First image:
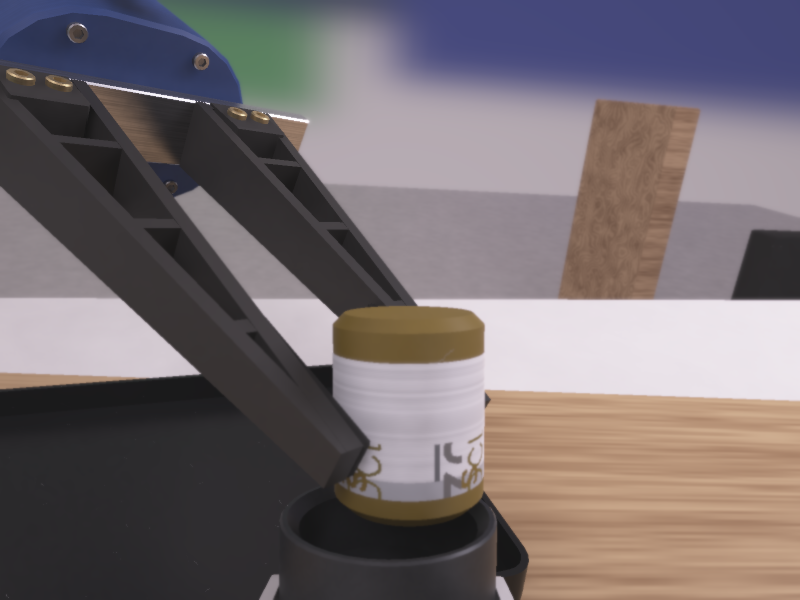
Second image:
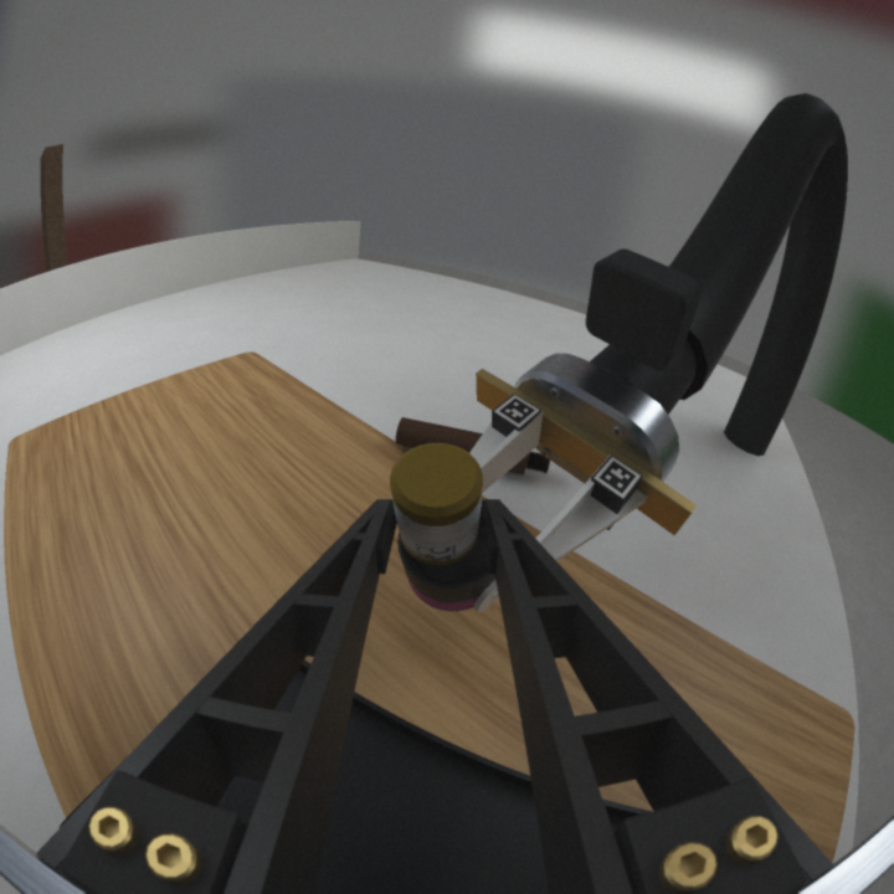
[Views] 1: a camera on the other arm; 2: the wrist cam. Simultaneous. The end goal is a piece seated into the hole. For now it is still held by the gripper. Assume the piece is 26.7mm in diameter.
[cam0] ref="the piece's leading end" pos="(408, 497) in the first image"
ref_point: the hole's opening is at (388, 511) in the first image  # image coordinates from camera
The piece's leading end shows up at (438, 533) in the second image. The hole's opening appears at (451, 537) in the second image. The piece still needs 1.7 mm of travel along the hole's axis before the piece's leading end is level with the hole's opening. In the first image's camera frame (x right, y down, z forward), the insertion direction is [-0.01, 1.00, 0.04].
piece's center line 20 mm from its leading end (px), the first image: (408, 388)
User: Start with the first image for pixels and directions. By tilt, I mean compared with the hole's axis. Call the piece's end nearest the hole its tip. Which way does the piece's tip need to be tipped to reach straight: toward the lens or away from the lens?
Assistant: Toward the lens, by 2°.
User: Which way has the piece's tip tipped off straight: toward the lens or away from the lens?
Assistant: Away from the lens, by 2°.
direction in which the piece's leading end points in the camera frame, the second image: [0.02, 0.67, 0.74]
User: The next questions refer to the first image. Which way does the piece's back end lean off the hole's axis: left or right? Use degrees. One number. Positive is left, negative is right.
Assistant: 1
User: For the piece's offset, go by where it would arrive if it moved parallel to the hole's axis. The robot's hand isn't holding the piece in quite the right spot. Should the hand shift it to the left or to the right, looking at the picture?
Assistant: It should shift it to the left.
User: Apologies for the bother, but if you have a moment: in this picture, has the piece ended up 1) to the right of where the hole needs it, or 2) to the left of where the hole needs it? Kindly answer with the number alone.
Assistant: 1
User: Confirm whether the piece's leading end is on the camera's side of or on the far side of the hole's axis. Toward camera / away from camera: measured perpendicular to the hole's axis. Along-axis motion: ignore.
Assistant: far side
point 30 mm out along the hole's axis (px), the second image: (446, 488)
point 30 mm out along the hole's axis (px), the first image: (391, 342)
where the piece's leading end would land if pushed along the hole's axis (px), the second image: (439, 535)
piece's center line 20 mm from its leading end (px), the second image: (437, 500)
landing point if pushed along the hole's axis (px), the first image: (408, 506)
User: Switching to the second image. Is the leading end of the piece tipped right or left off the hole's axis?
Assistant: left
